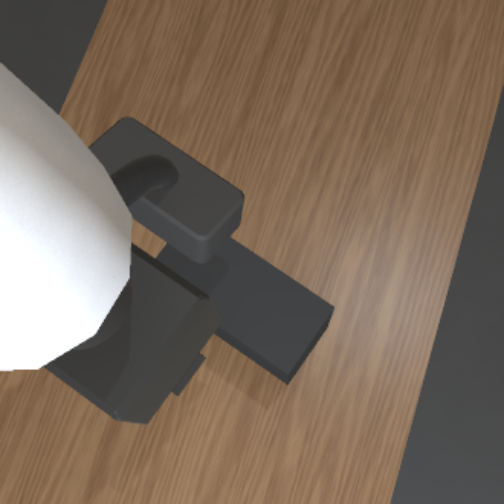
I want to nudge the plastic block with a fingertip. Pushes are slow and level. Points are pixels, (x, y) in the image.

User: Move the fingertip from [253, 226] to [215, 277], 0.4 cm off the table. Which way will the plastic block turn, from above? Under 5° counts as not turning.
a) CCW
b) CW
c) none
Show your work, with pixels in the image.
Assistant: In the image, it goes mostly down.
The center of mass is at [242, 302]. Projected to the push's height, it's at [245, 312].
The push's line passes left of the center of mass.
Pushing down, left of the center of mass, turns it counterclockwise.
Answer: a
